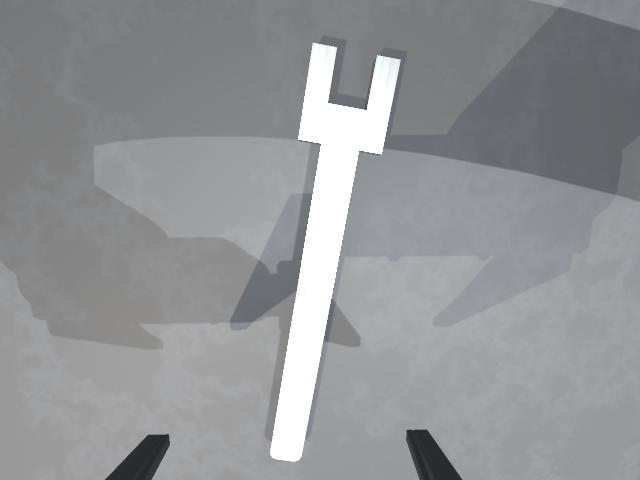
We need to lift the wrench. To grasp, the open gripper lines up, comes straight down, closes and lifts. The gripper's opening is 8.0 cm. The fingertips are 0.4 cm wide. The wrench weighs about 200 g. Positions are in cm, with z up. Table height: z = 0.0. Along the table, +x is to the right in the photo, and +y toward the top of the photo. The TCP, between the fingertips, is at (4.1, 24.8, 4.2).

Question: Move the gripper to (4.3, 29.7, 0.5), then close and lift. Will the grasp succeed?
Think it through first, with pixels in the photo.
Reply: Open fingertips: (201, 268) and (393, 265)
Their height above the table: 0.5 cm
Way in: clear.
The fingers overlap it by 0.3 cm from their tips.
Width at the pads: 1.5 cm
Once gripped, the pads press on it about 10° from head-on.
Weight: about 200 g
Center of mass: (319, 259), 0.3 cm horizontally from the middle of where it's gripped
The pads can hold that.
Answer: Yes.

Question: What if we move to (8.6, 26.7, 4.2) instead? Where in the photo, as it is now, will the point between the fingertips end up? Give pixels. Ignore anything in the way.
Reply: (422, 384)

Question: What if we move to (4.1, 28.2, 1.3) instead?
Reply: (292, 308)

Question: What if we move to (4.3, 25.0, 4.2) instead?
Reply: (293, 430)
